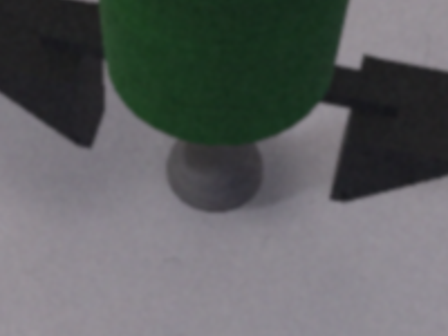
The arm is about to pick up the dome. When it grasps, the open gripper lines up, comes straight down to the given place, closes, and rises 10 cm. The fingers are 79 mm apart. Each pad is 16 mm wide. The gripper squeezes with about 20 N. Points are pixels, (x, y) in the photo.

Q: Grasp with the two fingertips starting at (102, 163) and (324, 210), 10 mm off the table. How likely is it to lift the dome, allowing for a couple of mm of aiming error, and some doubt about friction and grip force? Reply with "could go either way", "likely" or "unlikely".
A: could go either way
